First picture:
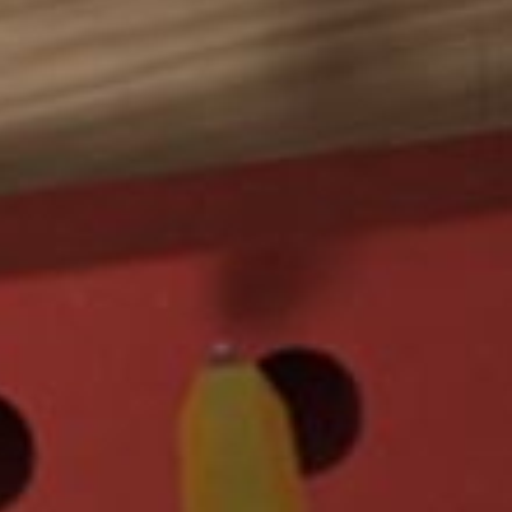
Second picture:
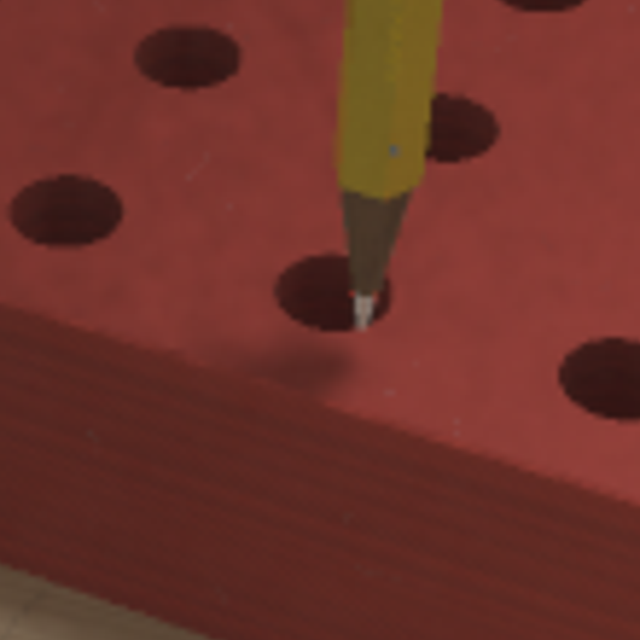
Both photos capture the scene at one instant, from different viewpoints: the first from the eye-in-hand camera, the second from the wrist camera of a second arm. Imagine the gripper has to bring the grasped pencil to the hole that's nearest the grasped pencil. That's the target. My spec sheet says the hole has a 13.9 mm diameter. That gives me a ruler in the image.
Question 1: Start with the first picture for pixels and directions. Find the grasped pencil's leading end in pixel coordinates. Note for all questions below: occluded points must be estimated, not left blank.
[224, 349]
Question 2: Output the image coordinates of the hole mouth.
[298, 412]
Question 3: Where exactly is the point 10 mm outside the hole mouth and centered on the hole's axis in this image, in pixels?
[305, 442]
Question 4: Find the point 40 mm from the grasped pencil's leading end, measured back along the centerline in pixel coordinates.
[240, 478]
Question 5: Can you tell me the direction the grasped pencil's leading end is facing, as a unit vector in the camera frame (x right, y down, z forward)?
[0.01, -0.01, 1.00]
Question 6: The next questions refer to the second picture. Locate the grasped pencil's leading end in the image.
[362, 325]
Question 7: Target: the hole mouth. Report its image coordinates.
[333, 292]
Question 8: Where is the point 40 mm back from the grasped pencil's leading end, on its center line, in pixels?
[392, 25]
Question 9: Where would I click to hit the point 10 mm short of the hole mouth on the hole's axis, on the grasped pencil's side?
[338, 224]
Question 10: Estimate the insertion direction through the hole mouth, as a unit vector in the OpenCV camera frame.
[0.02, 0.68, 0.74]
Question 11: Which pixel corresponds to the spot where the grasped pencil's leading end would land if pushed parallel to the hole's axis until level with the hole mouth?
[359, 354]
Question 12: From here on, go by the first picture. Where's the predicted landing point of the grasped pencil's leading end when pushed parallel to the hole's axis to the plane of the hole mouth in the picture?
[222, 337]
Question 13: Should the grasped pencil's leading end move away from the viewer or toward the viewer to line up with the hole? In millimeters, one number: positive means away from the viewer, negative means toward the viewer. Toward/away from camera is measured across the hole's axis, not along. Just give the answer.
9.4
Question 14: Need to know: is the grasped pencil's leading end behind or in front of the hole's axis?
In front
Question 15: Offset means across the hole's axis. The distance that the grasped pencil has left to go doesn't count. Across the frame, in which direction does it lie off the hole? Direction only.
left
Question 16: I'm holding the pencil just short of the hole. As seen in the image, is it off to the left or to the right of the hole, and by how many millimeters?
To the left, 6.2 mm
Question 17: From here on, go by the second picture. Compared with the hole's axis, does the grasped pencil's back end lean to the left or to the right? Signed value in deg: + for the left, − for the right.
-0.6
